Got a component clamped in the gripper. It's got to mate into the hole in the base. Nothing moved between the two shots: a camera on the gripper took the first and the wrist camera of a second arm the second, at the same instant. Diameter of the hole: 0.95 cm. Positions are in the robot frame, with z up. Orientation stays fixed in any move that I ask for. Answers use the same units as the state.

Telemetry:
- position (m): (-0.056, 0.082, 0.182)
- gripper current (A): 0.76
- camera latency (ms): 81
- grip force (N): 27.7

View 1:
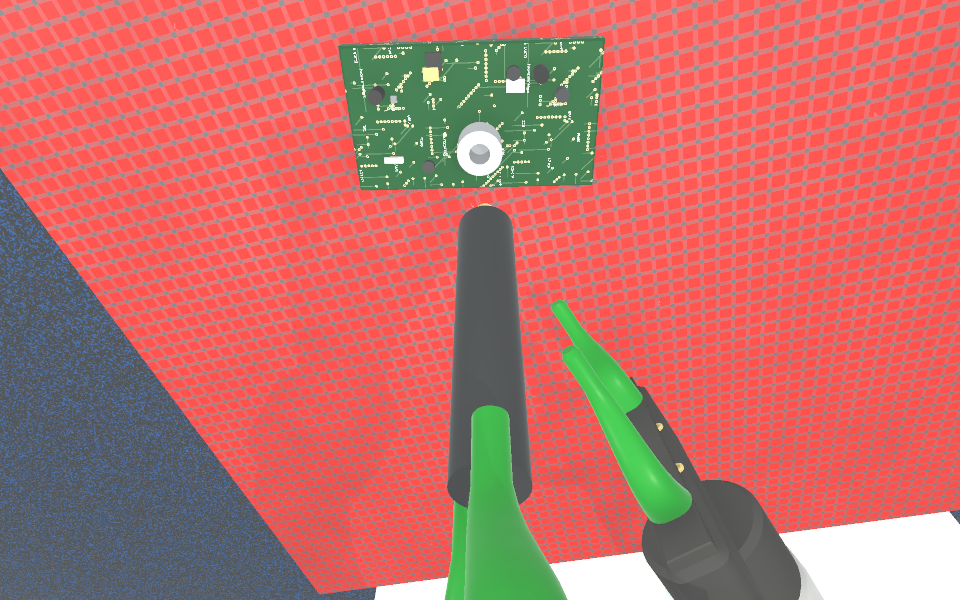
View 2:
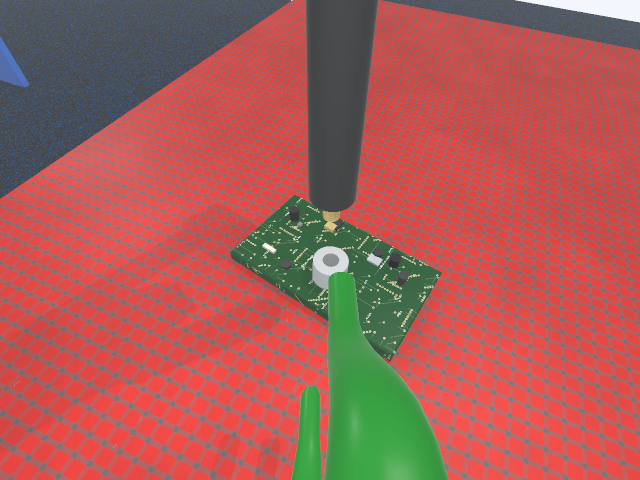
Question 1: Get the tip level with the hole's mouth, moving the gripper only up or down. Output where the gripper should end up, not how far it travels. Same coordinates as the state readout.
(-0.056, 0.082, 0.137)

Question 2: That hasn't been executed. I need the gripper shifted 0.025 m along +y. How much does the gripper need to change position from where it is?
(0.000, 0.025, 0.000)

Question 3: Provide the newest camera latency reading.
81 ms
